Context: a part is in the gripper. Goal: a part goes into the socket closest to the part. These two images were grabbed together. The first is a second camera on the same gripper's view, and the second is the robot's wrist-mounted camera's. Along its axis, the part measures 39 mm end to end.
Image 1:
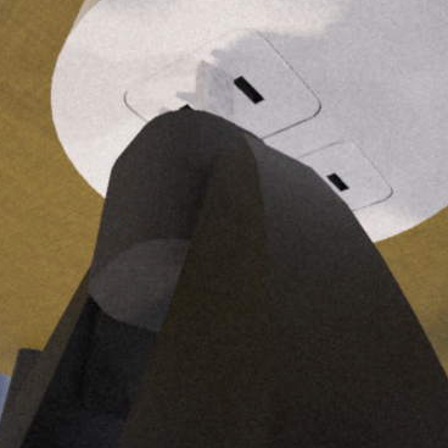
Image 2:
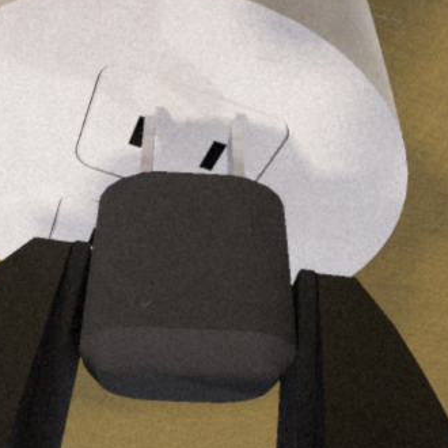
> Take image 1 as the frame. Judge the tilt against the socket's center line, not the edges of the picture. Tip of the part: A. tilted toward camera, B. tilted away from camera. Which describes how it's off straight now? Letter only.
B
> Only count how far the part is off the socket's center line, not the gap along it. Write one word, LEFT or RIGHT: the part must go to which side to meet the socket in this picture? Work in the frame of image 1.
RIGHT
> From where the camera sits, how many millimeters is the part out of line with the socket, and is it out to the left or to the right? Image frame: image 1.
4.9 mm, to the left
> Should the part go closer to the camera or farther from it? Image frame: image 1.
Farther
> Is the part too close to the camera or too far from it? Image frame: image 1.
Too close
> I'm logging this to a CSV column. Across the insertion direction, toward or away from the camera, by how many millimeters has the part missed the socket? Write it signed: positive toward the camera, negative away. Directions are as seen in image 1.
5.3
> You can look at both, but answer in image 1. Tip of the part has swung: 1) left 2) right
1
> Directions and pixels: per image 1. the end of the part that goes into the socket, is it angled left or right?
left
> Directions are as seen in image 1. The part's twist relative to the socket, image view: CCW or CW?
CCW
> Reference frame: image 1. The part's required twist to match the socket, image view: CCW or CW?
CW
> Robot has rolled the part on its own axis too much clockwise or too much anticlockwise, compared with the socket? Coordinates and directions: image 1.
anticlockwise
